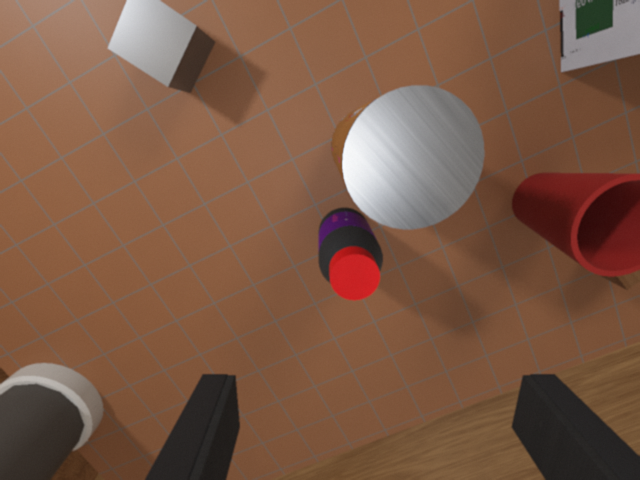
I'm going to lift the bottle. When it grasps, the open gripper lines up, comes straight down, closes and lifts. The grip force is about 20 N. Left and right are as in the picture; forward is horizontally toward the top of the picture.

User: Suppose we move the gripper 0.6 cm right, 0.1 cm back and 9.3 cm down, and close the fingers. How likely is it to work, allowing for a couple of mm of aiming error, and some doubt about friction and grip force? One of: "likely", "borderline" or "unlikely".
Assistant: borderline
